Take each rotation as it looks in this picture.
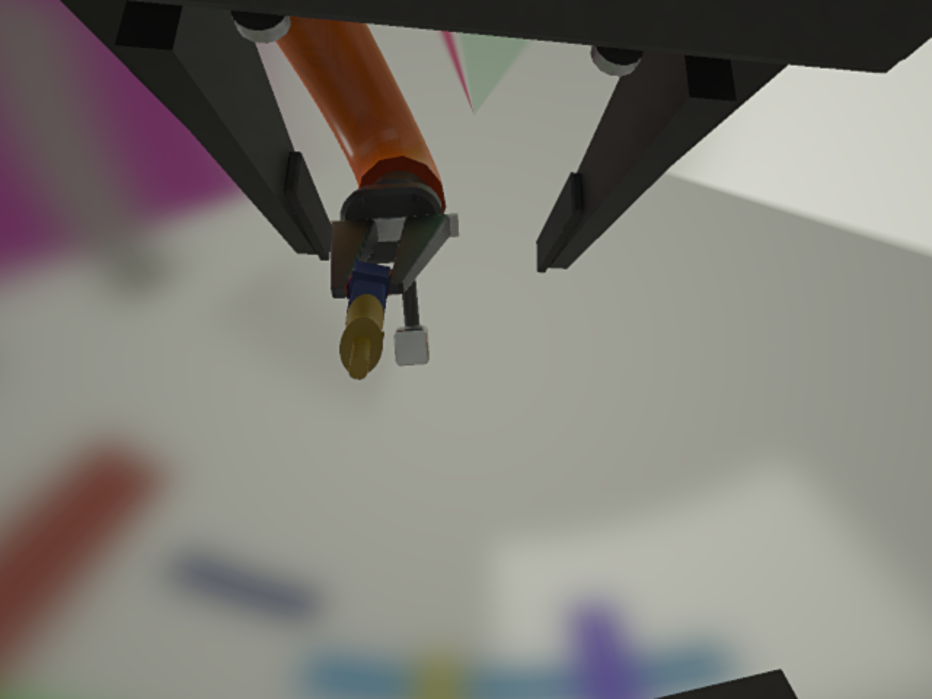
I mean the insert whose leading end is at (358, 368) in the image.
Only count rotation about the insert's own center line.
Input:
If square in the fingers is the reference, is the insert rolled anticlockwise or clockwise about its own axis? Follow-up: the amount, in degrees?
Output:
16 deg clockwise
